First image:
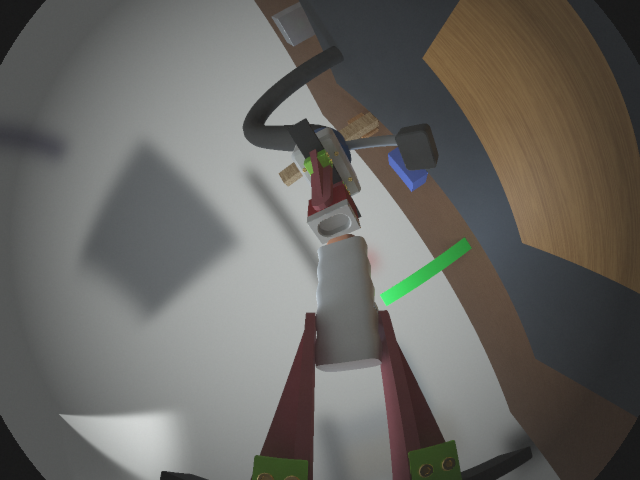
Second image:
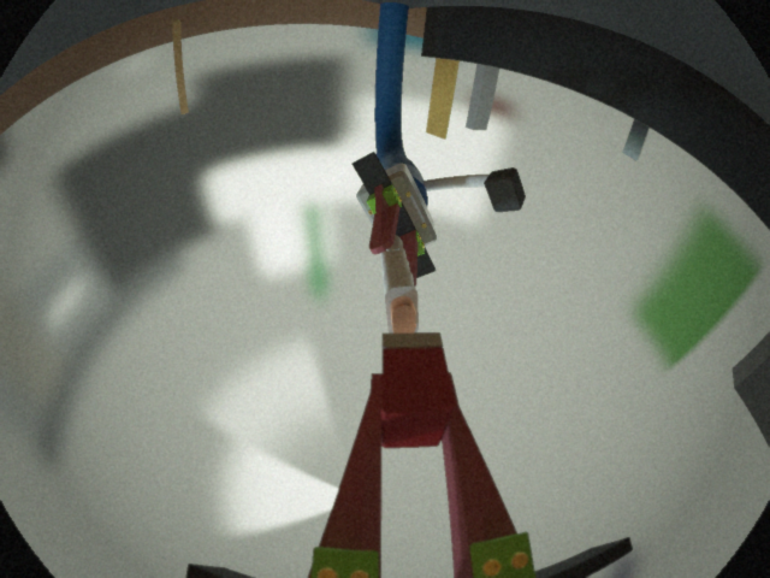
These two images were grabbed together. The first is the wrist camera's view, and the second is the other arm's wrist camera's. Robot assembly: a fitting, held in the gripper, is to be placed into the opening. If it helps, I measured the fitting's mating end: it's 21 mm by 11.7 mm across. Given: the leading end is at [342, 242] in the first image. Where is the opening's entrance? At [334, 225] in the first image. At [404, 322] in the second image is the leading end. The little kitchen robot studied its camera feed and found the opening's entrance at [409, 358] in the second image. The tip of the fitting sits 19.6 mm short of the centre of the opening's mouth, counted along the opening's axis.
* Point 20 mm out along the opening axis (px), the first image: [335, 243]
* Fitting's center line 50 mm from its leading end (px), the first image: [346, 310]
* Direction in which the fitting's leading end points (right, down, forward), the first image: [0.02, -0.68, 0.73]
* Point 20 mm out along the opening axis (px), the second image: [406, 327]
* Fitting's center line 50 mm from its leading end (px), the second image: [394, 272]
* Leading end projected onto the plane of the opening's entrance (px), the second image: [406, 352]
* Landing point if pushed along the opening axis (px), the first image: [340, 224]

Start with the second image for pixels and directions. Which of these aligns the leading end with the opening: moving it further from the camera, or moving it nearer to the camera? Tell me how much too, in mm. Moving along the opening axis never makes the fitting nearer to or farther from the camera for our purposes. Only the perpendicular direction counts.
Further, 4 mm

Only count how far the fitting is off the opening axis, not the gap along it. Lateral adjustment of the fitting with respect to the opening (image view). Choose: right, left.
Right

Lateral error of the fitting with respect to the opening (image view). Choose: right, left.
Left

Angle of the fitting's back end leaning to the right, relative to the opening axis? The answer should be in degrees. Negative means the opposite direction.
-3.6

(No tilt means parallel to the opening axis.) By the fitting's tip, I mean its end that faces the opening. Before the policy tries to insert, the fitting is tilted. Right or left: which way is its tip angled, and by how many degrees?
Right, 3.6 degrees

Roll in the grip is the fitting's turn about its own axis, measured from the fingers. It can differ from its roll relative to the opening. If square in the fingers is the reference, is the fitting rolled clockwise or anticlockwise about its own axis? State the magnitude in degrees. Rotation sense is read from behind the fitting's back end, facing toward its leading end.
Anticlockwise, 22.9°

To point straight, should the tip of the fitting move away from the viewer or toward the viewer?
away

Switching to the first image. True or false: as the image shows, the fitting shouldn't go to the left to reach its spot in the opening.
False

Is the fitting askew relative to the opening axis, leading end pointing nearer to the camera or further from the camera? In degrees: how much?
Nearer, 4.2°

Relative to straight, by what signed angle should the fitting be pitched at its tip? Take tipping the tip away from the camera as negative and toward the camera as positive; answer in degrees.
-4.2°
